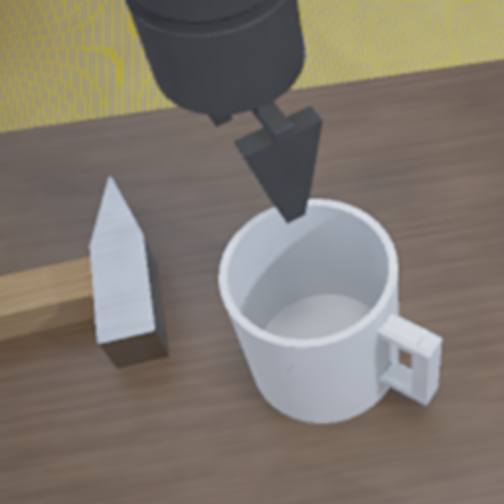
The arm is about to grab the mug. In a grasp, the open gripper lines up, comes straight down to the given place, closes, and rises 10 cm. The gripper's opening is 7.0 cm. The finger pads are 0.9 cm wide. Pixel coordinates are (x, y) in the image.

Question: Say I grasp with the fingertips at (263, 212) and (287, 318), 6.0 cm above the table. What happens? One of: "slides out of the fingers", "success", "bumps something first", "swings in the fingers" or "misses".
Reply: success
